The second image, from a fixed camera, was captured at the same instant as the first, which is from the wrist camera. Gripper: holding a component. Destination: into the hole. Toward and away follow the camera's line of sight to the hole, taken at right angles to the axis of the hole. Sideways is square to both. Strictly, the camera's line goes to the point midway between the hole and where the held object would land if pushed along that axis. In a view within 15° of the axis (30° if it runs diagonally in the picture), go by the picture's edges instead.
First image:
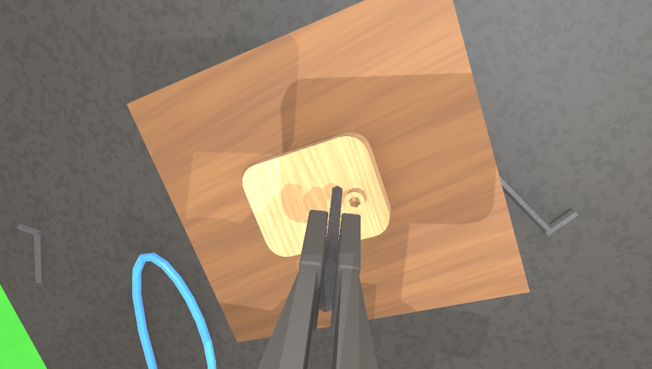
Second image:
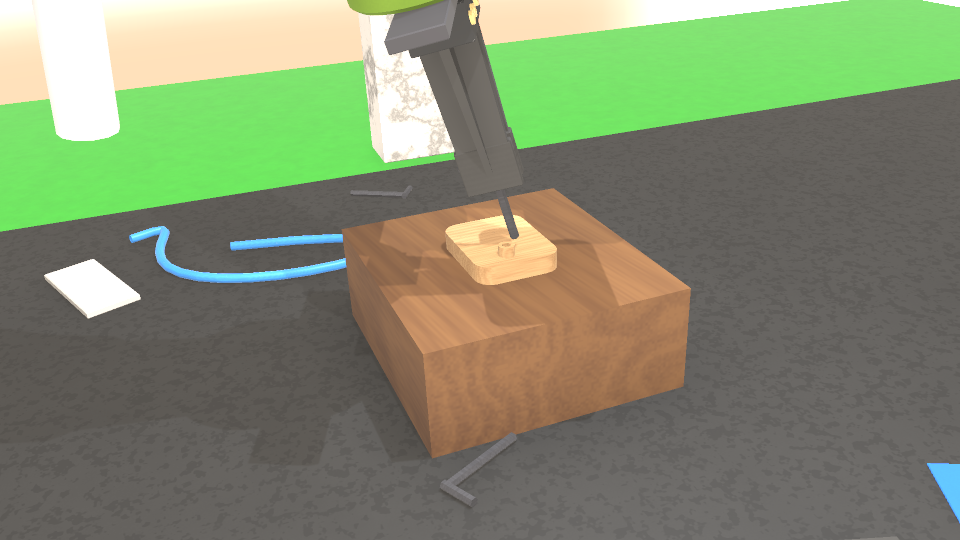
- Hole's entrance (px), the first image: (354, 202)
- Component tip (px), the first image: (337, 190)
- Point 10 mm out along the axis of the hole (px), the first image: (350, 211)
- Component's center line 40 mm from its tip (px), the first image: (330, 261)
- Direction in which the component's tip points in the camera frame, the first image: [0.08, -0.52, 0.85]
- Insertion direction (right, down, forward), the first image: [0.22, -0.29, 0.93]
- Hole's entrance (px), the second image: (506, 244)
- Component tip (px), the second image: (515, 237)
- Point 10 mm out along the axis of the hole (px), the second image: (505, 225)
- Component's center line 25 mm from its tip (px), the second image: (501, 194)
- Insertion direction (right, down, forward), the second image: [0.05, 0.89, 0.45]
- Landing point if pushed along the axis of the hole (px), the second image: (515, 238)
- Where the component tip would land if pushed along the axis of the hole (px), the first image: (337, 189)
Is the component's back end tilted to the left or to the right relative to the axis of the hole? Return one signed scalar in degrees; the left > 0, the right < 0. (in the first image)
-13.1
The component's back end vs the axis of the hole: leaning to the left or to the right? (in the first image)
Right
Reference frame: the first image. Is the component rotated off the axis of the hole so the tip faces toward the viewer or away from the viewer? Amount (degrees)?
Toward, 9.7°
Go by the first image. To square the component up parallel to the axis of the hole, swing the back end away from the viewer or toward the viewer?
Toward
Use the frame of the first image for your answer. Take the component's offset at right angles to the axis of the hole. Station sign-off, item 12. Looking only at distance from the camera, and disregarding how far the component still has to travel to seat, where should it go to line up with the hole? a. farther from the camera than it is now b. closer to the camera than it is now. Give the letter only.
a
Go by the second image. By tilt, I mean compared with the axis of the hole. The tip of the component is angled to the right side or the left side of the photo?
It is angled to the right side.
